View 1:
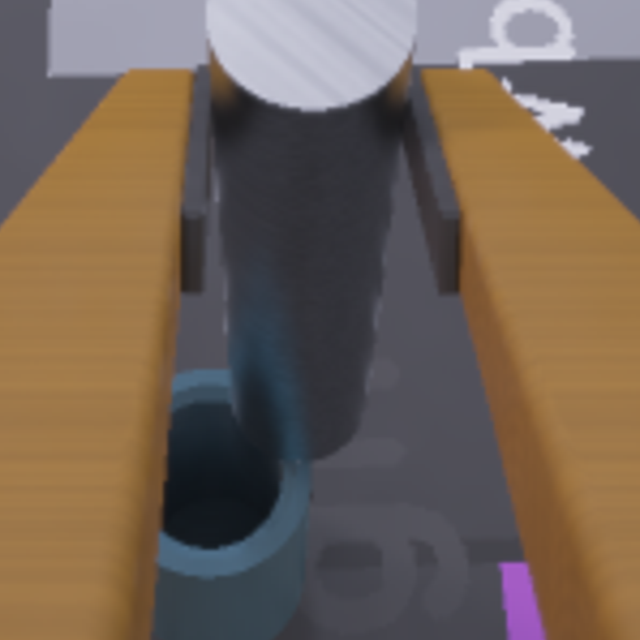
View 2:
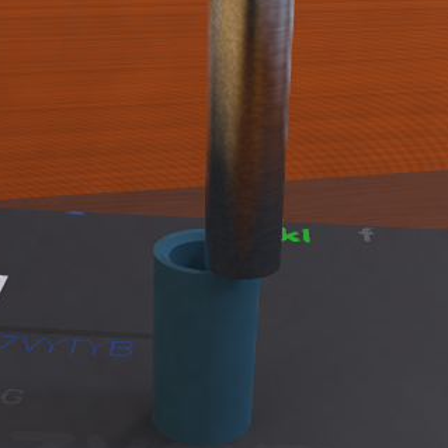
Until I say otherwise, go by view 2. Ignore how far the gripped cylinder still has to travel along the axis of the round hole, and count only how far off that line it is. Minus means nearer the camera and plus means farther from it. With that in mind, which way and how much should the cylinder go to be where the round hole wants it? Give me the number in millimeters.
+12.0 mm
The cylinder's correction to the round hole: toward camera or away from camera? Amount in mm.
Away from camera, 12.0 mm.
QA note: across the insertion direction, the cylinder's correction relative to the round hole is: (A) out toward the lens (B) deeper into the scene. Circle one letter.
B
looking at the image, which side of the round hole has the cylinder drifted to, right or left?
right
